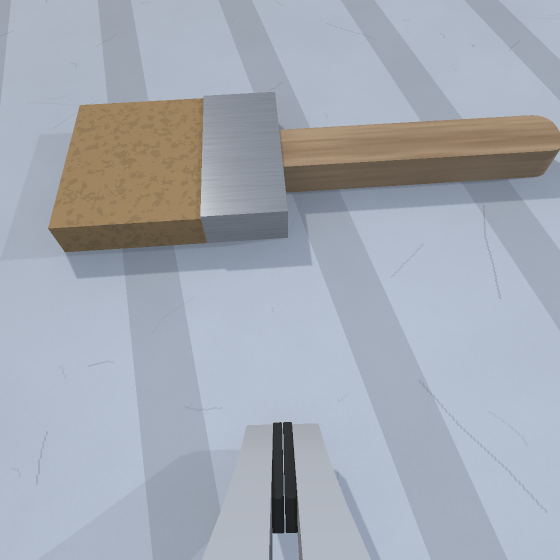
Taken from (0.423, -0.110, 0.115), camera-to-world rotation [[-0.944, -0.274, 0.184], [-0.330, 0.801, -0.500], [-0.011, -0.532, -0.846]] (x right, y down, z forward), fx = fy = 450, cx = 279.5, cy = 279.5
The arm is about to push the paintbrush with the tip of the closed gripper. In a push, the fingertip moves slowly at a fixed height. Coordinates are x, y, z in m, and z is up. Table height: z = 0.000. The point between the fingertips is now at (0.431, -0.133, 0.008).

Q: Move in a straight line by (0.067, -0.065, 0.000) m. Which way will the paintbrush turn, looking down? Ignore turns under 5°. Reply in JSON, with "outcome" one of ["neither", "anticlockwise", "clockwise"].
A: {"outcome": "clockwise"}

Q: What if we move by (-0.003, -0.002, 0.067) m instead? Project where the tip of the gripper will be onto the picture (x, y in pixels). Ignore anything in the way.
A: (313, 281)

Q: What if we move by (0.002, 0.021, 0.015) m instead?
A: (235, 522)
